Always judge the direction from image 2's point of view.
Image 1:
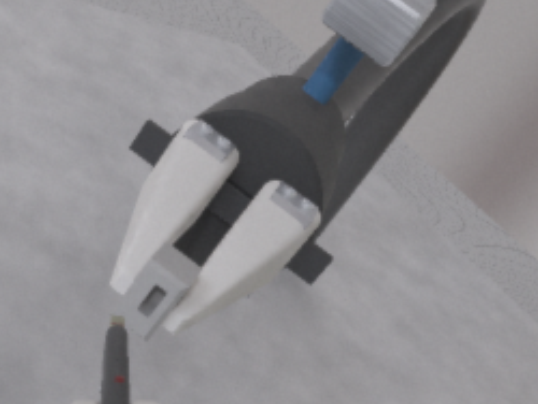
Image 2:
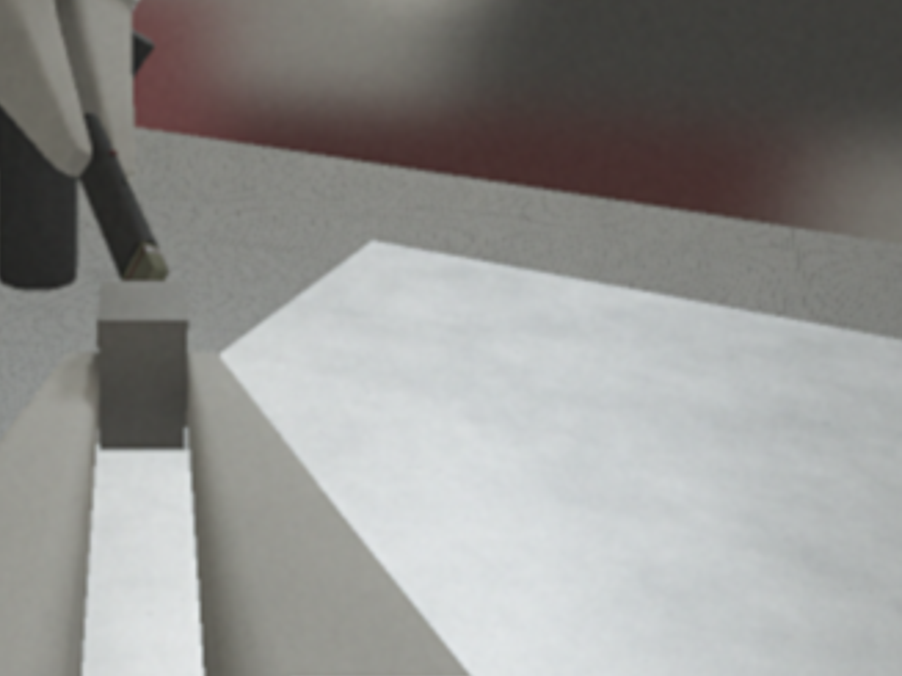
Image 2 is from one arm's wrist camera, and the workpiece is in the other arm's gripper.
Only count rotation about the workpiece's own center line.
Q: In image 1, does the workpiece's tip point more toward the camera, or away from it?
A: away
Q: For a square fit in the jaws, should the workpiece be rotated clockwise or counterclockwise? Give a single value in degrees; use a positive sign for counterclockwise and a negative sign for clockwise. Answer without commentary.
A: -8
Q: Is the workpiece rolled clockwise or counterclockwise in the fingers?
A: counterclockwise
